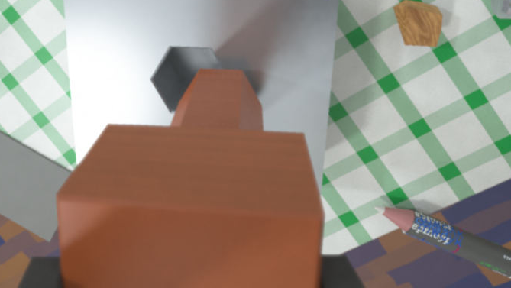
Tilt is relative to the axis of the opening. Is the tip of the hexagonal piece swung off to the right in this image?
No.
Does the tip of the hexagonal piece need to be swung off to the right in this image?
Yes.
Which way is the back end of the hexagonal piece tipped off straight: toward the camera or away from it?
The back end is tipped toward the camera.
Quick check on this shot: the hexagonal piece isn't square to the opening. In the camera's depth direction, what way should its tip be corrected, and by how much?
Toward the camera, 5°
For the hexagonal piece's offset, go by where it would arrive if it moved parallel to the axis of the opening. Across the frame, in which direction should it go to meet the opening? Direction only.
left
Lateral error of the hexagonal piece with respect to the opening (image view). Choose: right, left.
Right
